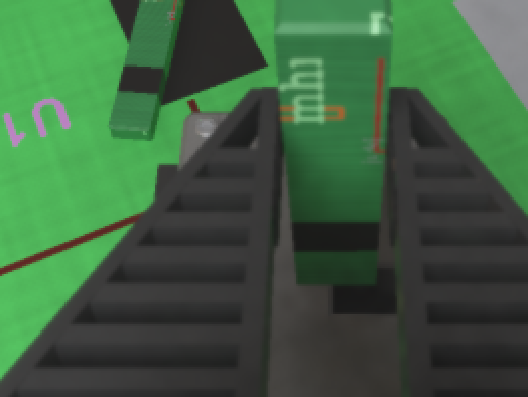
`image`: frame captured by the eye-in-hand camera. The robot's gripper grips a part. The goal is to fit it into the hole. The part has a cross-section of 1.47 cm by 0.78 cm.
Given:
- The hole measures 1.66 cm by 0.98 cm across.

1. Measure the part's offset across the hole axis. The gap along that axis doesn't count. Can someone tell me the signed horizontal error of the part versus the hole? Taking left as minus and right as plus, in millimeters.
-7.6 mm
